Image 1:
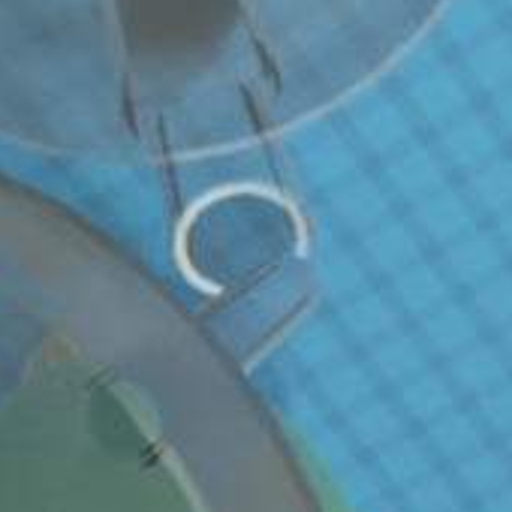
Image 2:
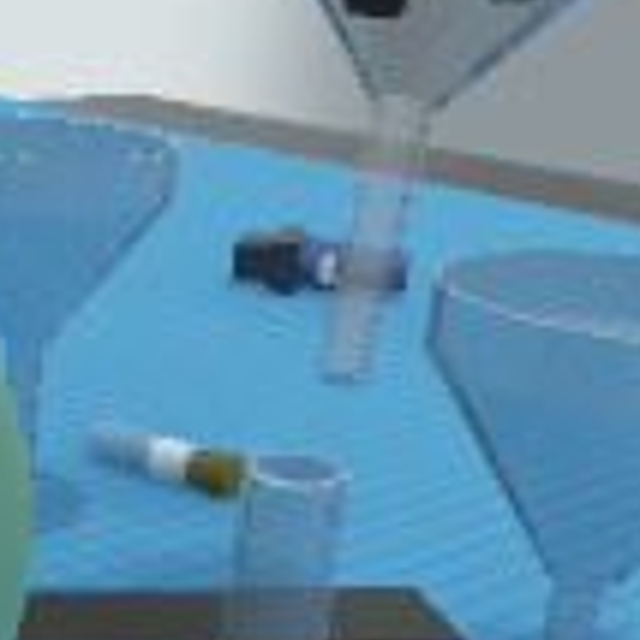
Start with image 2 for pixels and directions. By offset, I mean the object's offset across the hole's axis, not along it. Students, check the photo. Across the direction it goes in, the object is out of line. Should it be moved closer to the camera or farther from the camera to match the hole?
Farther
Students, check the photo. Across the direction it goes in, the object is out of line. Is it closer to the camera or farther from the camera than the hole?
Closer
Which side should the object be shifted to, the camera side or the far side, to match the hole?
The far side, 1.1 mm.
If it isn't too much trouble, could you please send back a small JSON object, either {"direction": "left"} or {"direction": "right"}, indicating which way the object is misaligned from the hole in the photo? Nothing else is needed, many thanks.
{"direction": "right"}
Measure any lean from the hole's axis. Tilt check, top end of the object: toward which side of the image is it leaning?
Right
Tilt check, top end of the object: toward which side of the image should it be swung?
Left
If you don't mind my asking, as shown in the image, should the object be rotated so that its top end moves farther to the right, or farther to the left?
Its top end should move 5° farther to the left.
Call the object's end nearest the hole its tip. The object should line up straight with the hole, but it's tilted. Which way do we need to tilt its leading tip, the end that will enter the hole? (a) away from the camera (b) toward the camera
a
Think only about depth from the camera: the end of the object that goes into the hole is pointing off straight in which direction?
Toward the camera
